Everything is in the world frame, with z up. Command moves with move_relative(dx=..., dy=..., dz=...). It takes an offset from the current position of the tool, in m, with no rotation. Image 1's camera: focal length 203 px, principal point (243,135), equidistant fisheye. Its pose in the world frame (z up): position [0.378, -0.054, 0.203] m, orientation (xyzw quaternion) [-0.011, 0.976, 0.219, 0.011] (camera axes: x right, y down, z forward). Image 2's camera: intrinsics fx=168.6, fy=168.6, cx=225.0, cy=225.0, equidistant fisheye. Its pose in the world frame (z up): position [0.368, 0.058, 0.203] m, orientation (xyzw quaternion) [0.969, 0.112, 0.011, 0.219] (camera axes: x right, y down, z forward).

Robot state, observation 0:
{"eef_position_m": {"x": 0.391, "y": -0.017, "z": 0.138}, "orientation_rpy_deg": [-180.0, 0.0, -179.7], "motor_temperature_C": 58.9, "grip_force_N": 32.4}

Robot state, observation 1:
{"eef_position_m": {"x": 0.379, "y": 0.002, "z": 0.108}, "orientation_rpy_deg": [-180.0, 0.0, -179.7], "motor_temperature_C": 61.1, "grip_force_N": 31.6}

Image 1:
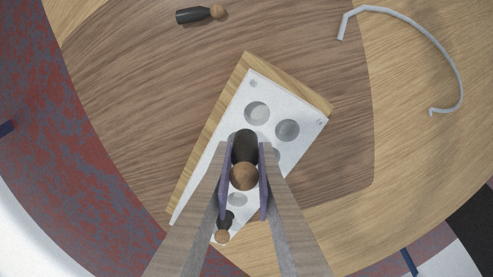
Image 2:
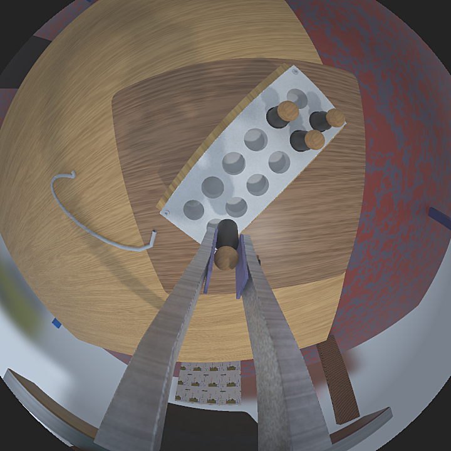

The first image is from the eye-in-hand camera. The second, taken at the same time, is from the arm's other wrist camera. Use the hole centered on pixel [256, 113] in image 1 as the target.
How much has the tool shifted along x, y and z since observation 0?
{"x": -0.012, "y": 0.019, "z": -0.030}
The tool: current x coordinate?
0.379
